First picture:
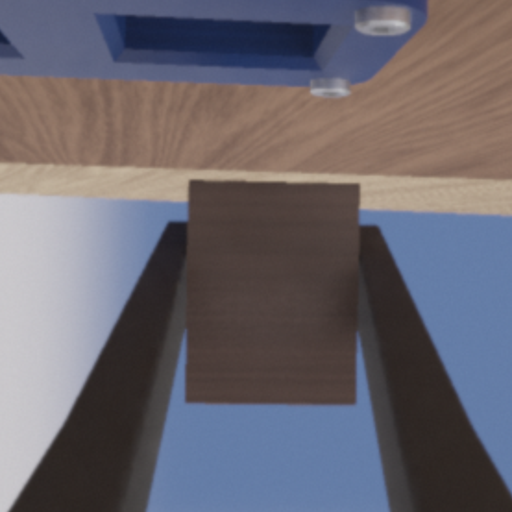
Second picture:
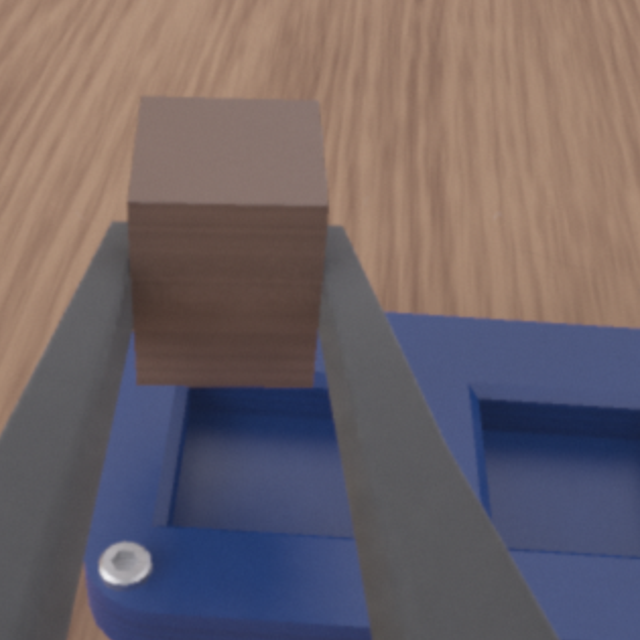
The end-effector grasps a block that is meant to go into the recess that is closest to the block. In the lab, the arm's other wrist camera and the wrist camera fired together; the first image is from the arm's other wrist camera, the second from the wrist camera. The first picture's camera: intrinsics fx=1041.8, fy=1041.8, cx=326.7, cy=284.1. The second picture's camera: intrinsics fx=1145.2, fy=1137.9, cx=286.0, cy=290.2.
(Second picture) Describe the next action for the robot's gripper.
Turn the block 4 deg clockwise, as seen from its back end. Shift the block 7 mm to the right and 4 mm toward the viewer. Then push it straight in.
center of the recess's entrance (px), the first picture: (222, 45)
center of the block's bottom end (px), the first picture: (274, 187)
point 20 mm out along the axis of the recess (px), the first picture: (219, 207)
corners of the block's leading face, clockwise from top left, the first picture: (188, 179), (360, 183), (348, 194), (200, 191)
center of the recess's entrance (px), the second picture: (276, 446)
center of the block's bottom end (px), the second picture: (226, 328)
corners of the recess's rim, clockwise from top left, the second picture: (189, 371), (372, 383), (375, 531), (166, 517)
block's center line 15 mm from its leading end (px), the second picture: (227, 232)
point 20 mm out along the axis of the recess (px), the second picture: (283, 333)
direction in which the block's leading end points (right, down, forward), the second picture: [-0.05, 0.76, 0.65]
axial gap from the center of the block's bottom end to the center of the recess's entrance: 17 mm
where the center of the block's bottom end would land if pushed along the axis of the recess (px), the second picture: (224, 422)
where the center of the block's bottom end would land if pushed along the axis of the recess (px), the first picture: (276, 53)
